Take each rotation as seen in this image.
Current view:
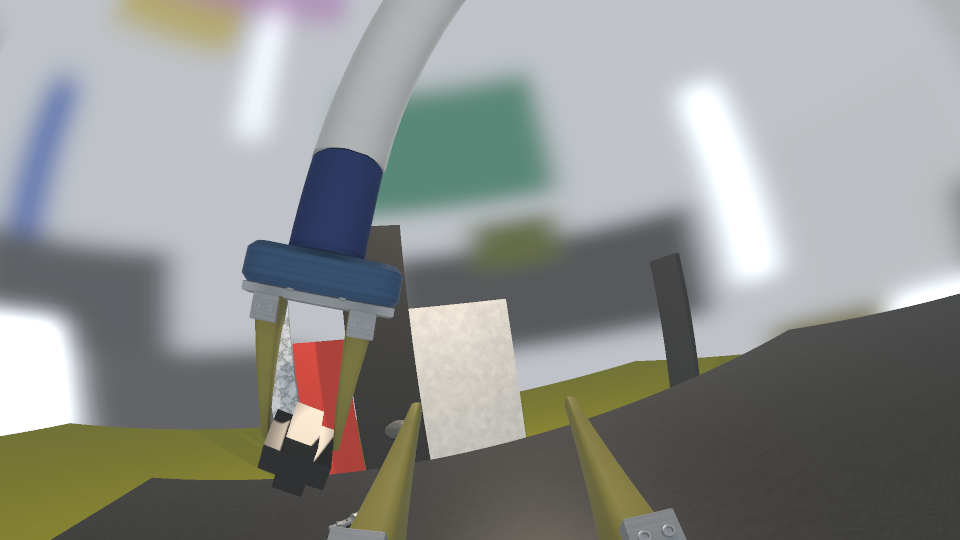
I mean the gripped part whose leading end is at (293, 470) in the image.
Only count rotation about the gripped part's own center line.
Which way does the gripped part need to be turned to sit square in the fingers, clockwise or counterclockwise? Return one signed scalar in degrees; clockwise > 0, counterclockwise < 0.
-13.3
